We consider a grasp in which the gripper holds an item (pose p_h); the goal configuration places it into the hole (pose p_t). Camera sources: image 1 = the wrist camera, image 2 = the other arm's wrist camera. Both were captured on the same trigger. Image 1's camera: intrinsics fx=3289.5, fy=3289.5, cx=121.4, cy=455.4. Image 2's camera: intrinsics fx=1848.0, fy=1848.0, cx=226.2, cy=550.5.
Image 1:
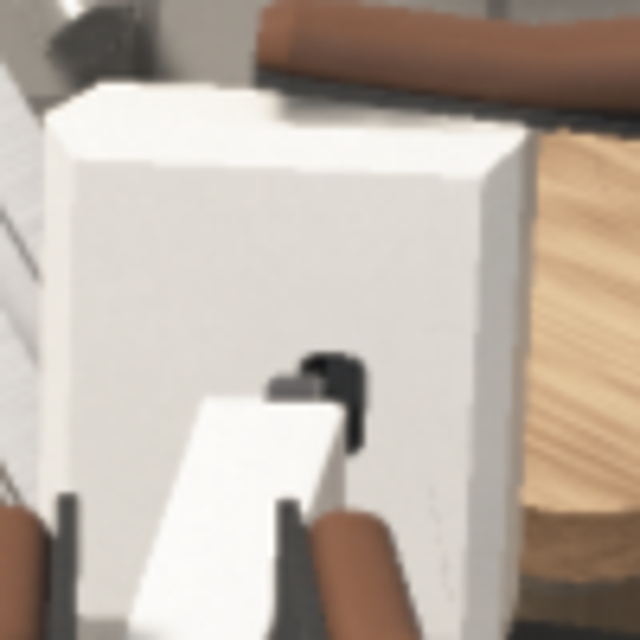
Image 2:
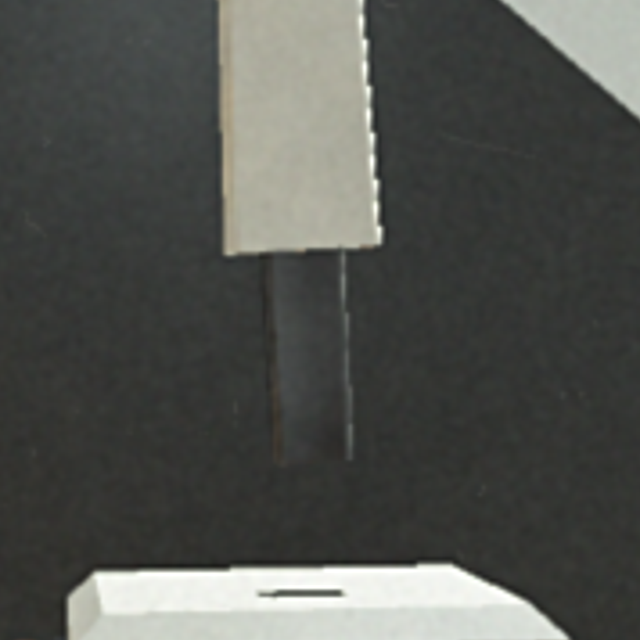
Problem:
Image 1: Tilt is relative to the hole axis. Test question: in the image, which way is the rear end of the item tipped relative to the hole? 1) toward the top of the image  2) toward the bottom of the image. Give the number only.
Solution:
2
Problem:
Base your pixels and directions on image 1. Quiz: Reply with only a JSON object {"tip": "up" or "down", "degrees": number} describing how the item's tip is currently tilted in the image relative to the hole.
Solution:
{"tip": "up", "degrees": 3.1}
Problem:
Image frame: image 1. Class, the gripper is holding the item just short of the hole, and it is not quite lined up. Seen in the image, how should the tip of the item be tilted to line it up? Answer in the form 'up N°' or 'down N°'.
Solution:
down 3.1°
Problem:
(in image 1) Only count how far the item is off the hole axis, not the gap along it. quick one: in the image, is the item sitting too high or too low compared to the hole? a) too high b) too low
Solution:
a
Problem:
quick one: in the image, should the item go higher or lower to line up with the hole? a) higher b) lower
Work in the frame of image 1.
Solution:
b
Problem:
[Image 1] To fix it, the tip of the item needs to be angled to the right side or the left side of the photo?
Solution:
It needs to be angled to the right side.
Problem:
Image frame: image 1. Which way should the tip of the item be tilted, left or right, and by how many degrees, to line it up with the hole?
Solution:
Right, 2.4 degrees
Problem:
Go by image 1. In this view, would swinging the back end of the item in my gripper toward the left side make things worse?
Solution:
No
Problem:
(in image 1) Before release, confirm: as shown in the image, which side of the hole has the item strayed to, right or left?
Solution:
Left
